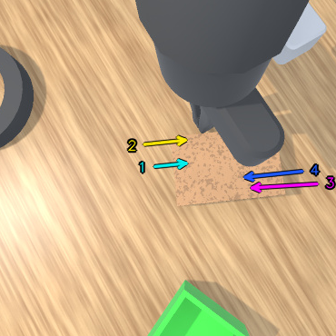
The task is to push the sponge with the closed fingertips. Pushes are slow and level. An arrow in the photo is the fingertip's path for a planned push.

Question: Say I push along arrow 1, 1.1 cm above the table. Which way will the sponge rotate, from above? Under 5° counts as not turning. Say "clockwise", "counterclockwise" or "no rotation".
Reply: no rotation
